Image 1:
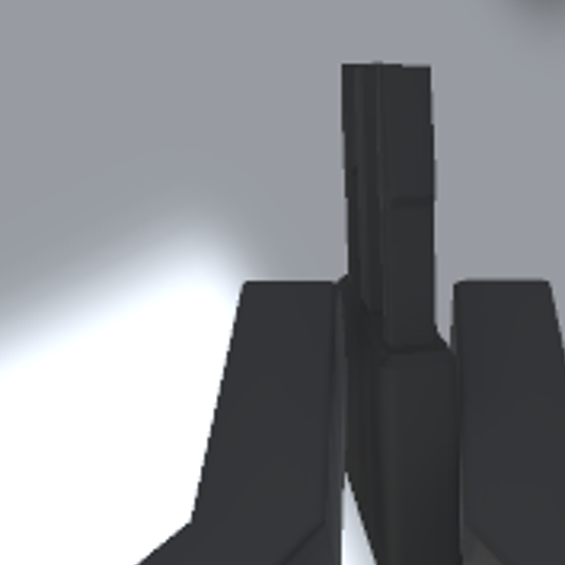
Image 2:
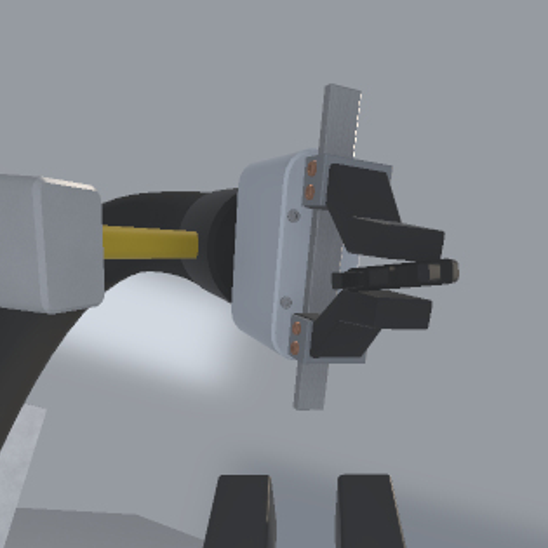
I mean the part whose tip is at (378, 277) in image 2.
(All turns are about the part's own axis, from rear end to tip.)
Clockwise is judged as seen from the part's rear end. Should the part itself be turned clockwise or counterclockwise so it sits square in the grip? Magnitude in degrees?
12° counterclockwise
